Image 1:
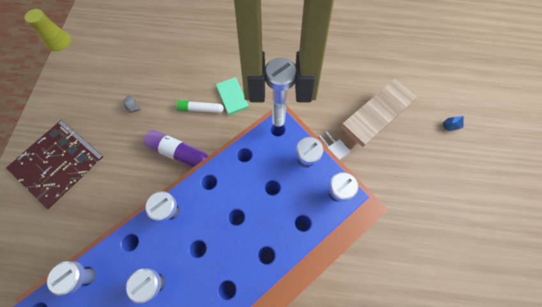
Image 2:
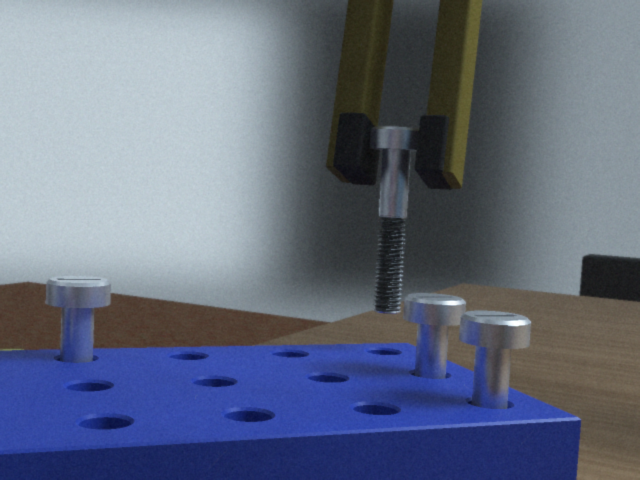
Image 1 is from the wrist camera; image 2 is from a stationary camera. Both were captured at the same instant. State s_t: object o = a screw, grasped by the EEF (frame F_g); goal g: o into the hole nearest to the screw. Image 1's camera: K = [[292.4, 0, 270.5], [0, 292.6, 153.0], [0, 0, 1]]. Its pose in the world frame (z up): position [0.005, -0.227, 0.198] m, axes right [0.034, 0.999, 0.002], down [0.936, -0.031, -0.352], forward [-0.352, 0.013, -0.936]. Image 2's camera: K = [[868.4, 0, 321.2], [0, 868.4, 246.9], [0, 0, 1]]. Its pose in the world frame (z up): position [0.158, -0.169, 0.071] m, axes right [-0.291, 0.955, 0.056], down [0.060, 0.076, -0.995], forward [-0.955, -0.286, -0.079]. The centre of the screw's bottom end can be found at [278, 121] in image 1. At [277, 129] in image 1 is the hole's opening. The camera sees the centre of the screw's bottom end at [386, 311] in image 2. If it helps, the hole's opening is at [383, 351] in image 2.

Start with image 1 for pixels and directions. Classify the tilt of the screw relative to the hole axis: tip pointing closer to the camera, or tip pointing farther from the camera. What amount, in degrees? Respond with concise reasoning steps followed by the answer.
If it were straight, the screw would be seen about 27° from end-on
It's seen about 27° from end-on
Its back end leans 27 - 27 = 0°
=> 0°
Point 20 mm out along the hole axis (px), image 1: [278, 115]
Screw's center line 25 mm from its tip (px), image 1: [279, 99]
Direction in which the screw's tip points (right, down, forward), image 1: [0.00, 0.36, 0.93]
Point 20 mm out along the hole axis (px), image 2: [387, 280]
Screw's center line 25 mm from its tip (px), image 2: [392, 222]
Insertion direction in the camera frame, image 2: [-0.06, 1.00, 0.08]
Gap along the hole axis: 11.1 mm
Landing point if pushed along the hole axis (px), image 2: [384, 350]
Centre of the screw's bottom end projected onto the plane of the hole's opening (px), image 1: [277, 128]
